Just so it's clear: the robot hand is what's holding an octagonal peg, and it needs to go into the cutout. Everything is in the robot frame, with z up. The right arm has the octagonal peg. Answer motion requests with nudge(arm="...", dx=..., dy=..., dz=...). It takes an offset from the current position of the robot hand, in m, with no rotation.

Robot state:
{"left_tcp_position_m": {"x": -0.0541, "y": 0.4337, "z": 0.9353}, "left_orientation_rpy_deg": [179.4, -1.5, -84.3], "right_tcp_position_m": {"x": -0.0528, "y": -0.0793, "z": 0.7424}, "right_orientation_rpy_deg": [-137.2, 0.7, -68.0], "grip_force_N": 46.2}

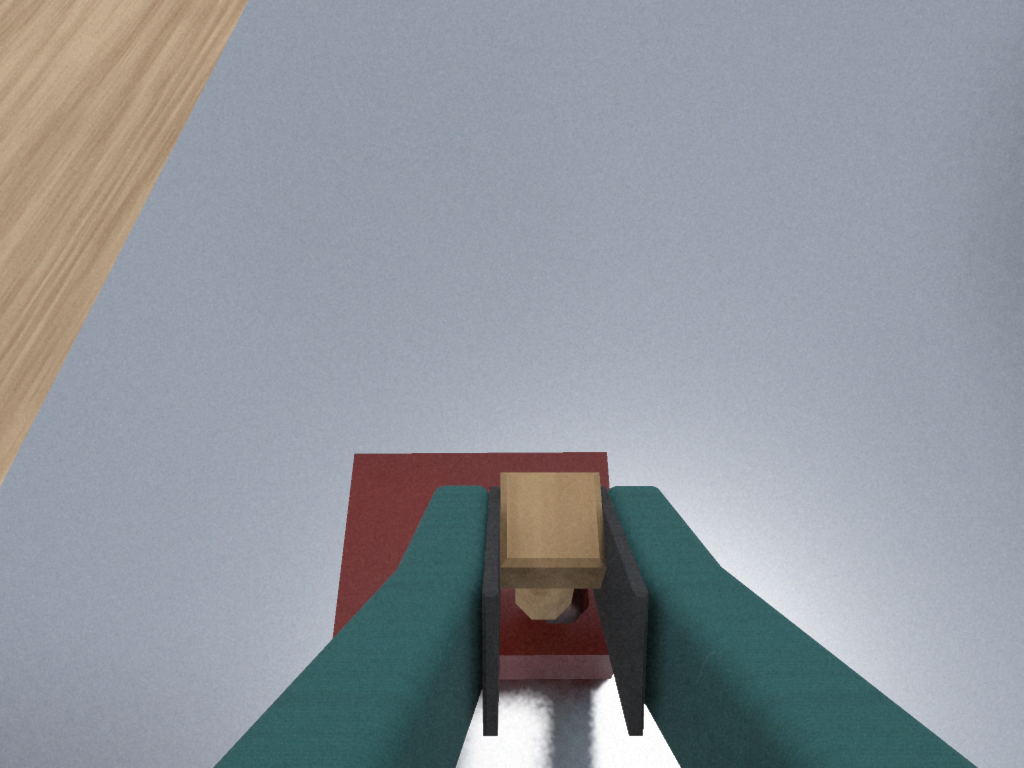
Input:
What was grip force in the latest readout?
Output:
46.2 N

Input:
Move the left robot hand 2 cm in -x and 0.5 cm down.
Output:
nudge(arm="left", dx=-0.0200, dy=0.0000, dz=-0.0050)
